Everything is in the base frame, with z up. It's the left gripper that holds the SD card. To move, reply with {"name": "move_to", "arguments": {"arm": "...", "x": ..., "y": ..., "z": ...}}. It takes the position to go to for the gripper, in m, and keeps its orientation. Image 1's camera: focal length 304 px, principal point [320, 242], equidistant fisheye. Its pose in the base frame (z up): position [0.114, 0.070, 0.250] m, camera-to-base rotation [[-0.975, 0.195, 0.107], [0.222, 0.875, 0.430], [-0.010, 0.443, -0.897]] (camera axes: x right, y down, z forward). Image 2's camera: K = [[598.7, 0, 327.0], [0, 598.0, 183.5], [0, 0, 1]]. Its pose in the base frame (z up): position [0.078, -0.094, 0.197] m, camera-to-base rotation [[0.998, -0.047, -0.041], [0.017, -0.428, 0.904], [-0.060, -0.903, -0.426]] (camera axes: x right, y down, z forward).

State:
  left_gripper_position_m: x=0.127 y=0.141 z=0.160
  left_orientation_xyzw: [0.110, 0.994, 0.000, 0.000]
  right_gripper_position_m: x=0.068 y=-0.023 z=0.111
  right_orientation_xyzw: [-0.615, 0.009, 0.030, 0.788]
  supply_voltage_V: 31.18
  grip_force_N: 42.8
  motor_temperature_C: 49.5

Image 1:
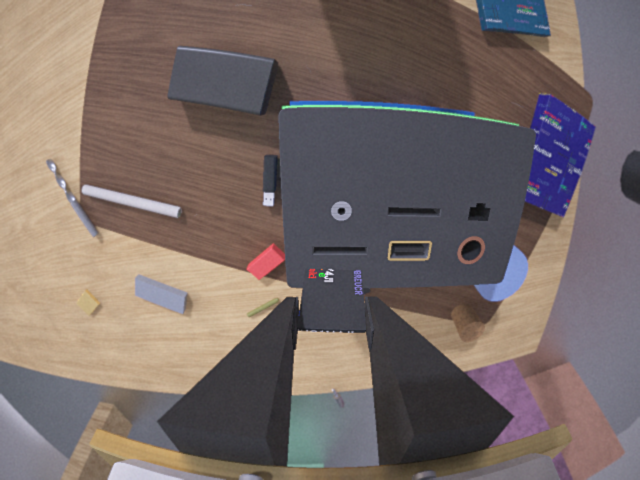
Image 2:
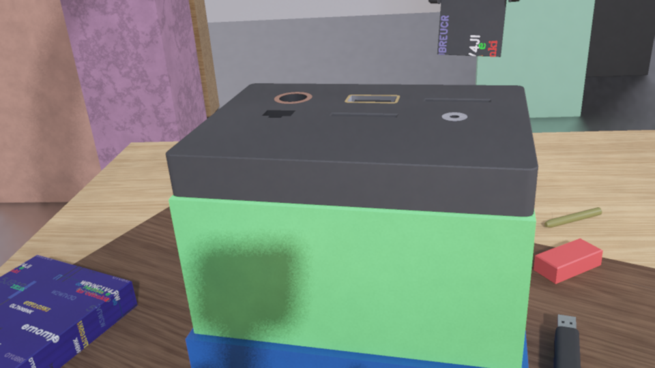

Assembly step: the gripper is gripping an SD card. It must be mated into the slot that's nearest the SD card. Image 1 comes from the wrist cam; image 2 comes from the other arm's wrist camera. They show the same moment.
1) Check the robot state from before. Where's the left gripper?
x=0.127 y=0.141 z=0.160
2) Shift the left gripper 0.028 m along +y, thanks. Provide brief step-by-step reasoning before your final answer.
Now at x=0.127 y=0.141 z=0.160
Move by x=0.000 y=0.028 z=0.000
x: 0.127 + 0.000 = 0.127
y: 0.141 + 0.028 = 0.169
z: 0.160 + 0.000 = 0.160
So: {"name": "move_to", "arguments": {"arm": "left", "x": 0.127, "y": 0.169, "z": 0.160}}
